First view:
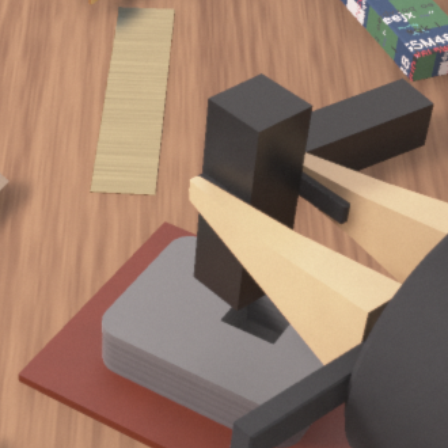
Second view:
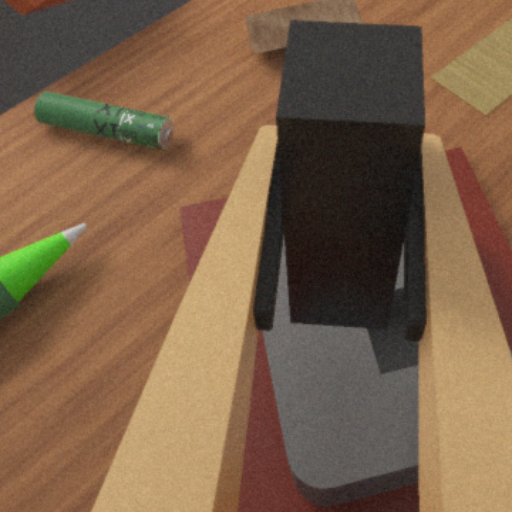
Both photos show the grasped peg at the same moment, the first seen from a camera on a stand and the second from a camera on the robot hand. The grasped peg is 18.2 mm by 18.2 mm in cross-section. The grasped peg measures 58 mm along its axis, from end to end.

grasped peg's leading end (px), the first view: [238, 280]
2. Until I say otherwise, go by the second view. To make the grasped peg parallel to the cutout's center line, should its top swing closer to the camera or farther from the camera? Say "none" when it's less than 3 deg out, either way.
none
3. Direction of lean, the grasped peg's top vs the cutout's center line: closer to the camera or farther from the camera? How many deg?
farther, 1 deg
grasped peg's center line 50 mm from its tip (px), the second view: [350, 108]
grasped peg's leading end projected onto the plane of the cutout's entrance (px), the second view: [342, 335]
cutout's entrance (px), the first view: [261, 314]
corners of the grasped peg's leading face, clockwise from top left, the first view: [193, 276], [240, 251], [284, 284], [237, 311]
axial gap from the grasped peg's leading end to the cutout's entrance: 24.8 mm
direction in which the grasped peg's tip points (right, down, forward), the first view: [-0.01, 0.65, 0.76]
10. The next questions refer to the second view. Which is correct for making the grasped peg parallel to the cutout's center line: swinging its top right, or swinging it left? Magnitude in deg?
left, 2 deg
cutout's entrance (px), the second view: [408, 325]
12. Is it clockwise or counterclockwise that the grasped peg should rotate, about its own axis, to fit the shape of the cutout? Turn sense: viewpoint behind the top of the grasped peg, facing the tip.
counterclockwise
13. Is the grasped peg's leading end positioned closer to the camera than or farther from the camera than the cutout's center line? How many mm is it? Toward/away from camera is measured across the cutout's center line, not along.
closer, 3.8 mm
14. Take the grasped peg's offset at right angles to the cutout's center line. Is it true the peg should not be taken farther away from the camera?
No
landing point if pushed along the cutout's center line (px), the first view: [233, 342]
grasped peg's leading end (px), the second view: [341, 282]
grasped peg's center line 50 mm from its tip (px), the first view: [257, 128]
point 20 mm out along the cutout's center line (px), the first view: [267, 264]
